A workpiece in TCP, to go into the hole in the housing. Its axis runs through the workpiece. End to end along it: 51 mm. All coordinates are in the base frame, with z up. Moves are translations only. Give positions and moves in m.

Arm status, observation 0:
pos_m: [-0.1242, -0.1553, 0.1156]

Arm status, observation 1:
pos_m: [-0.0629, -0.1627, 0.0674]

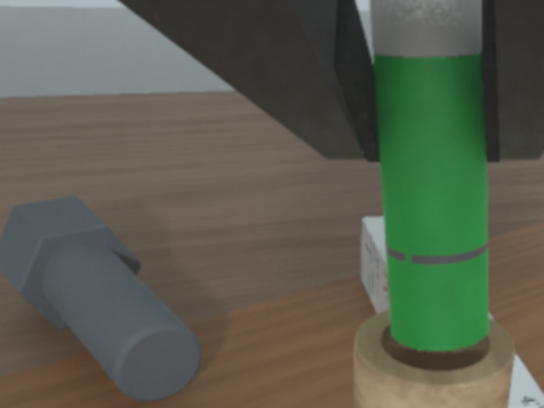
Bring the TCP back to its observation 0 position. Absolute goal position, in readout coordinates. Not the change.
[-0.1242, -0.1553, 0.1156]

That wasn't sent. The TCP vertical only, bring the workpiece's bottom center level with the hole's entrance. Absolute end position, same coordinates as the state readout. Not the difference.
[-0.0629, -0.1627, 0.0650]
